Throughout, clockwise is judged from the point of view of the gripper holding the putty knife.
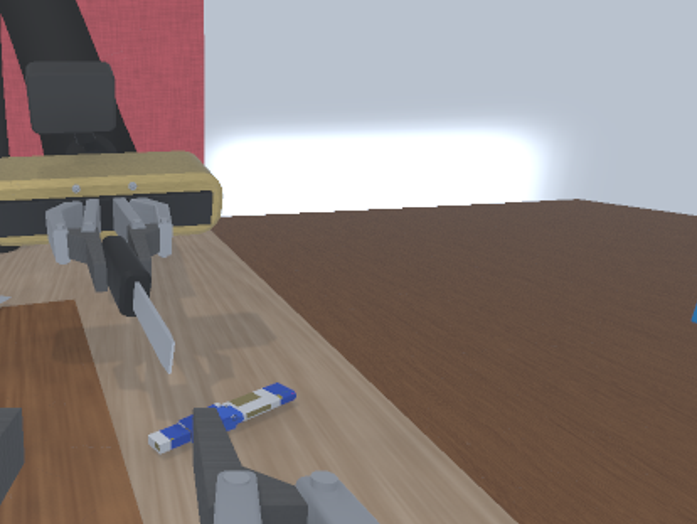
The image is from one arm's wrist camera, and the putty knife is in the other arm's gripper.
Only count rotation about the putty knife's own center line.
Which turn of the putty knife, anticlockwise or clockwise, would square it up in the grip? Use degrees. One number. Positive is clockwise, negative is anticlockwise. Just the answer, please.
7
